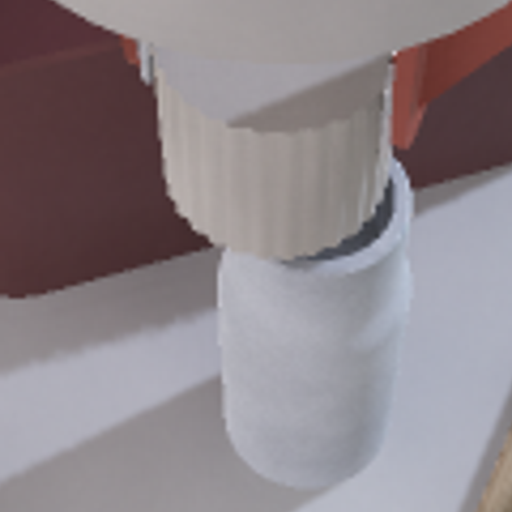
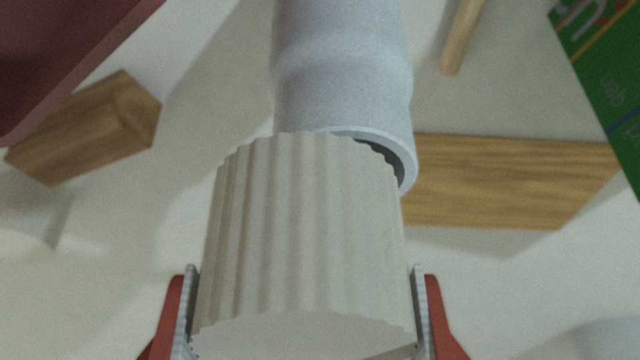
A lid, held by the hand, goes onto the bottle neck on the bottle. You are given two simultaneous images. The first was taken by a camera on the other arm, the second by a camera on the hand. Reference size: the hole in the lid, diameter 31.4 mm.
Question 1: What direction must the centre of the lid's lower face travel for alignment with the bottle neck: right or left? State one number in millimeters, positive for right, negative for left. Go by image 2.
7.8

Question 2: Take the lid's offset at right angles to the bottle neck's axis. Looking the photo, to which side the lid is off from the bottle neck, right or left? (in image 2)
Left

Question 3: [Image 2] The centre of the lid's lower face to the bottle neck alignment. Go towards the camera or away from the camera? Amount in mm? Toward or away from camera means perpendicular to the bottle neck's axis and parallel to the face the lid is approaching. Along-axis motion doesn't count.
Away, 0.7 mm

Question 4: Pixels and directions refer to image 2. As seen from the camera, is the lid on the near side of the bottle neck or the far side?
near
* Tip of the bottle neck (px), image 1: (319, 196)
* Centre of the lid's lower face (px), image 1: (276, 166)
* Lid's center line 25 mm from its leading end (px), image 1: (277, 65)
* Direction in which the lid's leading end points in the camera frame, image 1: [-0.02, 0.52, 0.86]
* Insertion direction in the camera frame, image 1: [-0.02, 0.52, 0.86]
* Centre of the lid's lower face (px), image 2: (306, 191)
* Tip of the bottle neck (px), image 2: (343, 178)
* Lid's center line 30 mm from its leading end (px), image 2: (304, 340)
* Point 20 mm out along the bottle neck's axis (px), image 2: (347, 265)
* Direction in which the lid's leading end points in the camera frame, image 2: [-0.01, -0.81, 0.59]
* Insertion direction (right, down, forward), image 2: [-0.01, -0.81, 0.59]
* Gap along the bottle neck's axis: 3.7 mm
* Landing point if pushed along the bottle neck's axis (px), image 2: (306, 176)
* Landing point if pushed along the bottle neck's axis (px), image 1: (276, 179)

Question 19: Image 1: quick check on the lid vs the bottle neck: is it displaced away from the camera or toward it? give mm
away from the camera, 3.1 mm

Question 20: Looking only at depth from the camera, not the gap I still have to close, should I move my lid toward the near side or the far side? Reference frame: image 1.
Toward the near side.
